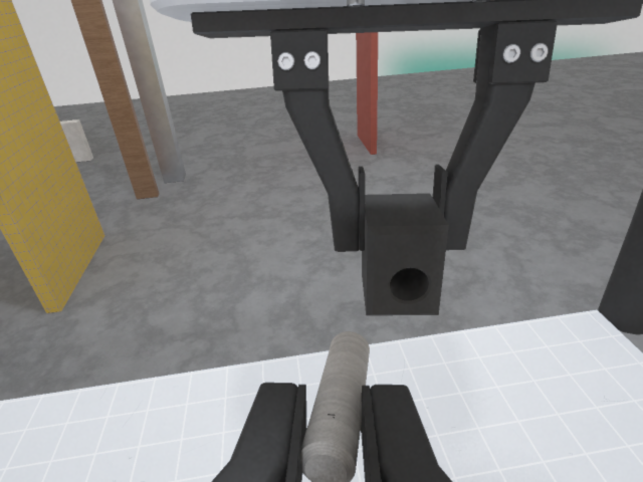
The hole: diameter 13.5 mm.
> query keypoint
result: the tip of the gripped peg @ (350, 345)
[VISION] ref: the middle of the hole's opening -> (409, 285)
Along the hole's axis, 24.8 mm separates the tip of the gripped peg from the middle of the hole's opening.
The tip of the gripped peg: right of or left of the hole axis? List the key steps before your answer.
Leading end at (350, 345), hole at (409, 285)
Gap along the axis ≈ 24.8 mm
Pushed straight in, it lands at (348, 298)
Its miss has a component of 62.5 px left
Scale that way ≈ 2.89 px/mm
Offset = 62.5 / 2.89 = 21.6 mm
Final answer: Left

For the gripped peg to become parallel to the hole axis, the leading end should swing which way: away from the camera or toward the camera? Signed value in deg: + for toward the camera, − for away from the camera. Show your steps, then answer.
Leading end at (350, 345)
30 mm back along its center line: (336, 416)
If it were straight, that would be at (354, 431)
The difference has a component of 15.3 px toward the camera
At about 3.06 px/mm, that's 15.3 / 3.06 = 5.0 mm
Its back end leans asin(5.0 / 30) = 10° that way, so its leading end points away from the camera
Final answer: 10

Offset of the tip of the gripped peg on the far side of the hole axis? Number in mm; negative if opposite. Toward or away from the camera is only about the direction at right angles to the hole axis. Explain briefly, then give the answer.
Leading end at (350, 345), hole at (409, 285)
Gap along the axis ≈ 24.8 mm
Pushed straight in, it lands at (348, 298)
Its miss has a component of 3.7 px away from the camera
Scale that way ≈ 2.41 px/mm
Offset = 3.7 / 2.41 = 1.5 mm
Final answer: 1.5

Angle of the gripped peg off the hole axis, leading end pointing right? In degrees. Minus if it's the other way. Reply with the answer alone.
6
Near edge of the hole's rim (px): (407, 269)
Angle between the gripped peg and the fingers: 8 deg
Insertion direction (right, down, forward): [0.03, -0.44, 0.90]
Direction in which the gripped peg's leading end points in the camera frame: [0.17, -0.31, 0.94]
